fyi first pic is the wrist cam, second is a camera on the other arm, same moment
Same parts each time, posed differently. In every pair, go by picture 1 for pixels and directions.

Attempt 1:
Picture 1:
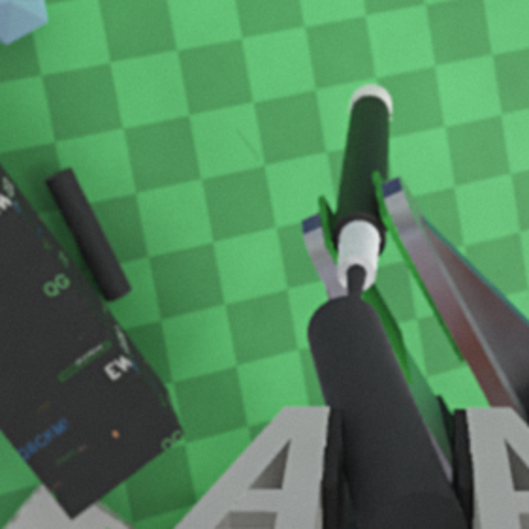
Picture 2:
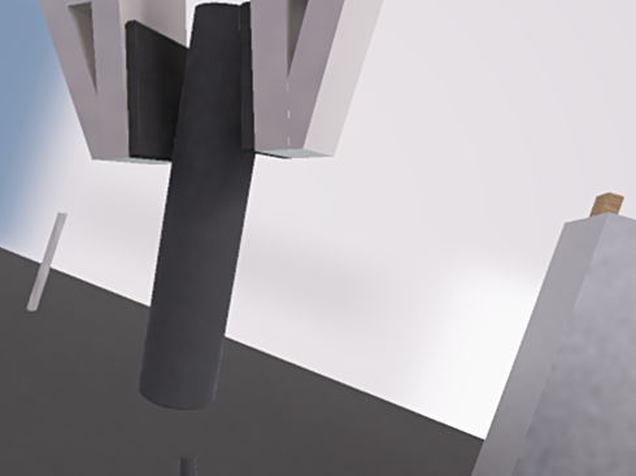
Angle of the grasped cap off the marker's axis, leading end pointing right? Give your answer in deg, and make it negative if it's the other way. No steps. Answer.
-11

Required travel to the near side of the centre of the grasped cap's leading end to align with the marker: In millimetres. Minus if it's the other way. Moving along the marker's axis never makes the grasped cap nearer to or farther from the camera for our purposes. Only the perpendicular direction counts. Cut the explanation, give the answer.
0.7

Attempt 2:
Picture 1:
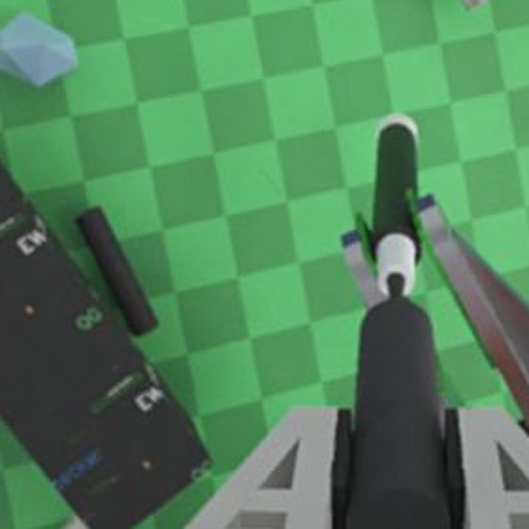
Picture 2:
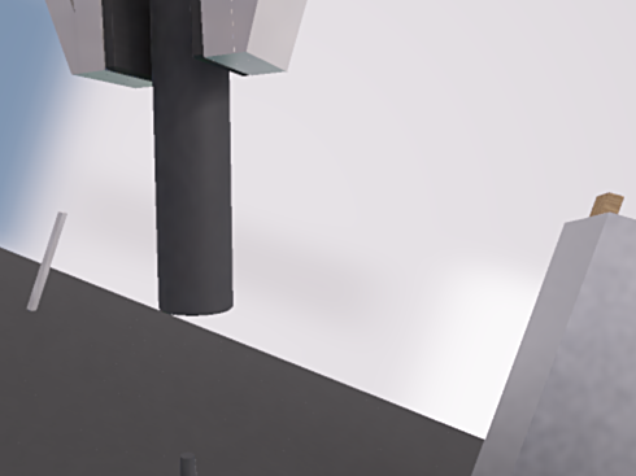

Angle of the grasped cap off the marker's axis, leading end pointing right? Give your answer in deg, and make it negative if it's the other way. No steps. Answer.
0

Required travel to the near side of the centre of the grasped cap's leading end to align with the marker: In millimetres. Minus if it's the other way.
-3.4
